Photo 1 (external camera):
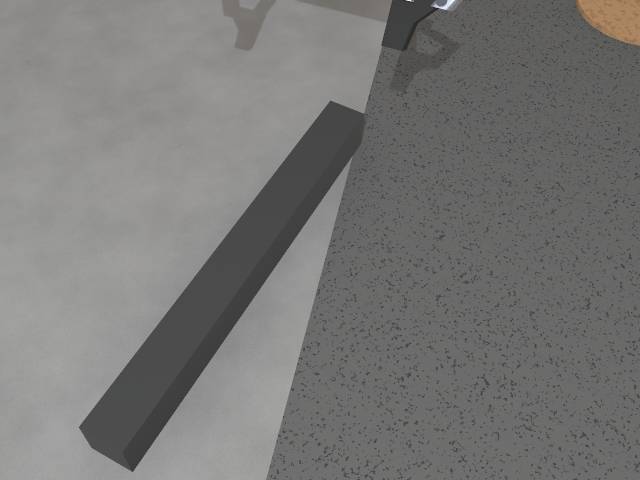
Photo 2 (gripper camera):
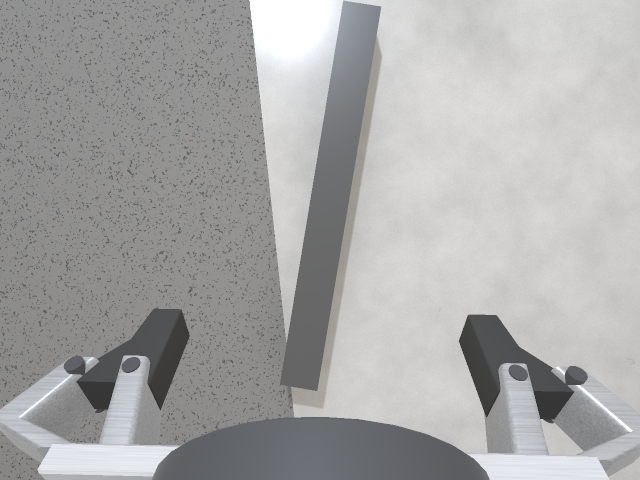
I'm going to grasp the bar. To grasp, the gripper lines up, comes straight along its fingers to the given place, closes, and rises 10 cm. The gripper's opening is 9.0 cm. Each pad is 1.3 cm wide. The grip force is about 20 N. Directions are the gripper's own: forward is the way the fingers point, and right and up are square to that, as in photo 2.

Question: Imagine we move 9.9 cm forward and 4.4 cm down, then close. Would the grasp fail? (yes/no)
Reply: no

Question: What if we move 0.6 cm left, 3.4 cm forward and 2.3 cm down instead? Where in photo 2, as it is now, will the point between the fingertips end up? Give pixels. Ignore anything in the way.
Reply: (309, 299)

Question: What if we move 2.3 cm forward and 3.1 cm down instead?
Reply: (323, 333)

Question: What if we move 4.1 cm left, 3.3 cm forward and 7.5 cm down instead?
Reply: (244, 371)

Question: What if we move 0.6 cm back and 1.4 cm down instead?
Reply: (323, 368)

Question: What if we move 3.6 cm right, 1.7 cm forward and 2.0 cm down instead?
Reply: (415, 329)

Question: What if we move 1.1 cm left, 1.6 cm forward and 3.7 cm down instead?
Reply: (297, 355)

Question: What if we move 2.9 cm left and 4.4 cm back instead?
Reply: (196, 473)

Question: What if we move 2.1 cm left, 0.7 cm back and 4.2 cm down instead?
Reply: (266, 412)
